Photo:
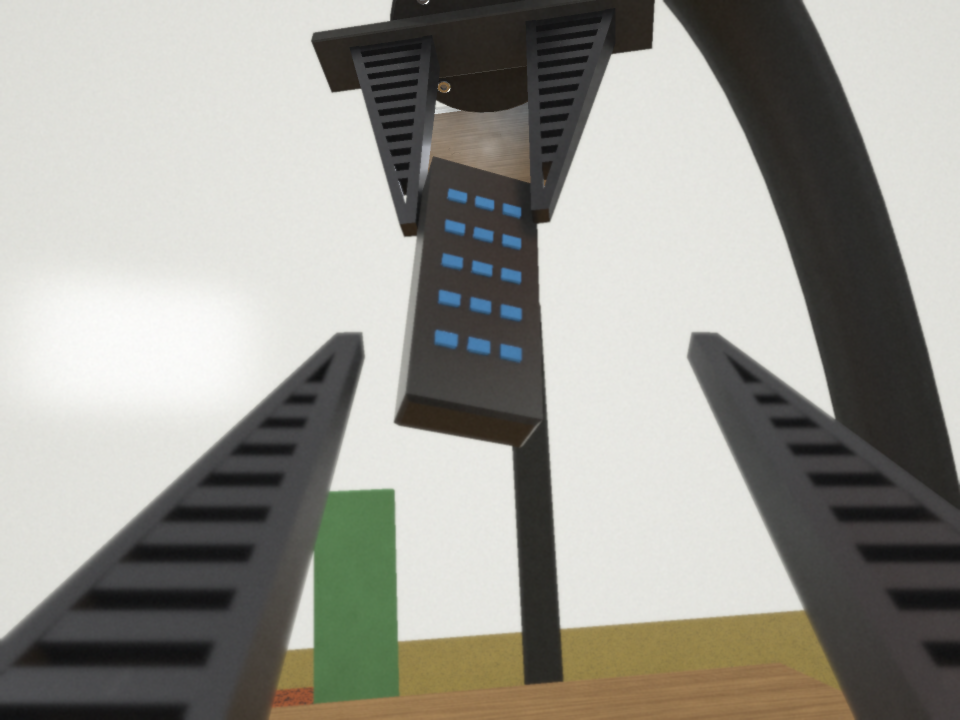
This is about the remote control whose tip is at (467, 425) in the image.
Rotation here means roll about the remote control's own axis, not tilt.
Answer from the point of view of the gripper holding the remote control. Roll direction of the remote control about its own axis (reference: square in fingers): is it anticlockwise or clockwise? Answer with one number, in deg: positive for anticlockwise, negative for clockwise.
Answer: 27
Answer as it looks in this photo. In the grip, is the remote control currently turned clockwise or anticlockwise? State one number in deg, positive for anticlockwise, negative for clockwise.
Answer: -27
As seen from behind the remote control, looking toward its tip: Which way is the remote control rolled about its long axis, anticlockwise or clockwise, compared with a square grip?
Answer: anticlockwise
